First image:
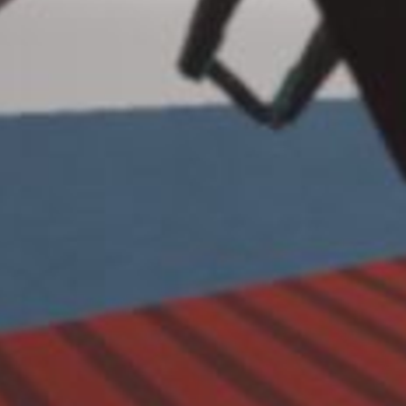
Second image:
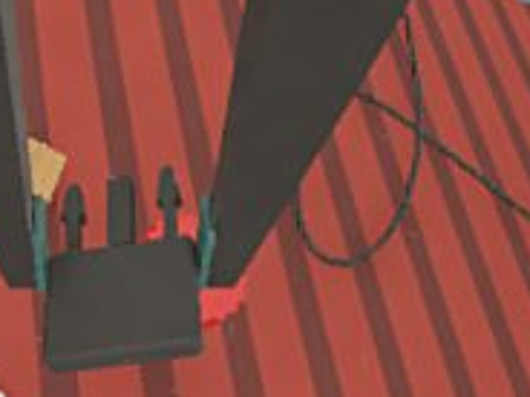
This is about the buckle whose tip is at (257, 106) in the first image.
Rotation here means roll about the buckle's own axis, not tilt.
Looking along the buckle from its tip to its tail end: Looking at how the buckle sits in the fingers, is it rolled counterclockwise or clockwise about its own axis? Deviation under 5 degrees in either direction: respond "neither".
Clockwise

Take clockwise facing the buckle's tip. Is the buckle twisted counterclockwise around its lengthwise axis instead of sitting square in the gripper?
No

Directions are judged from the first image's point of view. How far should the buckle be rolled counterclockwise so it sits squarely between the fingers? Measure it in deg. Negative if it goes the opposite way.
17

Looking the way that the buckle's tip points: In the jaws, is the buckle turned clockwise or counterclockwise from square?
Counterclockwise
